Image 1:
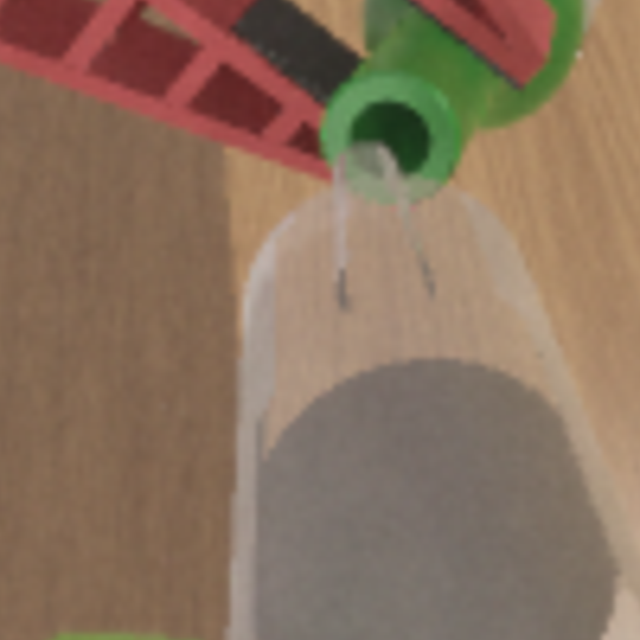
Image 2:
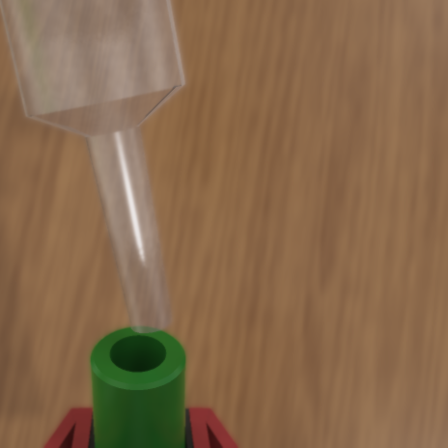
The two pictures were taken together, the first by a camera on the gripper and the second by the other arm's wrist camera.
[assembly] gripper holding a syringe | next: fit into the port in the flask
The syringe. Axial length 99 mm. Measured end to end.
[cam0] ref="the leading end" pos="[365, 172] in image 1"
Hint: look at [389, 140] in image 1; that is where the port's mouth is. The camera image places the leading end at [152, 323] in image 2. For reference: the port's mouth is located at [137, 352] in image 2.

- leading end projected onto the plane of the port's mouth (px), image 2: [152, 352]
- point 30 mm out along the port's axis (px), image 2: [131, 69]
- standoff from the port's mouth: 3.7 mm
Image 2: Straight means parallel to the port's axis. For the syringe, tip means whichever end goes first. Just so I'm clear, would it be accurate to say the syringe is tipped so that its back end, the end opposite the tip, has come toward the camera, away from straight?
No
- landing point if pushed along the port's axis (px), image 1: [377, 156]
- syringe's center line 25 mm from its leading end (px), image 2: [102, 83]
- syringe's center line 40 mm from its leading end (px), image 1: [415, 461]
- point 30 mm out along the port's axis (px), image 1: [269, 313]
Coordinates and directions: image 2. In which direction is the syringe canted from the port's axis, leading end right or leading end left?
right
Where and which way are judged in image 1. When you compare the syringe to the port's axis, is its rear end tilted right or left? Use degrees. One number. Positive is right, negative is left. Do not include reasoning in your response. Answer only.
16.2
